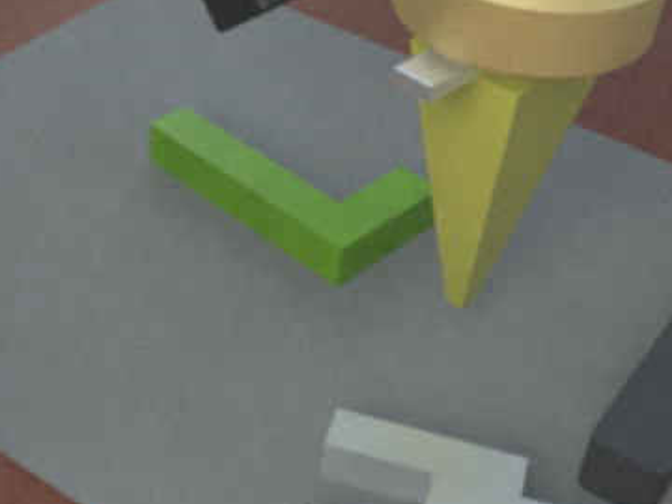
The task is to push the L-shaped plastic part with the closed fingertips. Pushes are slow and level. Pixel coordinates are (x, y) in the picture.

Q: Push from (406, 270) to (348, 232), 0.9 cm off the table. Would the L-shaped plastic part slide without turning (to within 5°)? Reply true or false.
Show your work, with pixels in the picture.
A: In the picture, it goes mostly left.
The center of mass is at (290, 197).
The push's line passes through the center of mass.
Pushing left, through the center of mass, slides it with almost no turn.
Answer: true
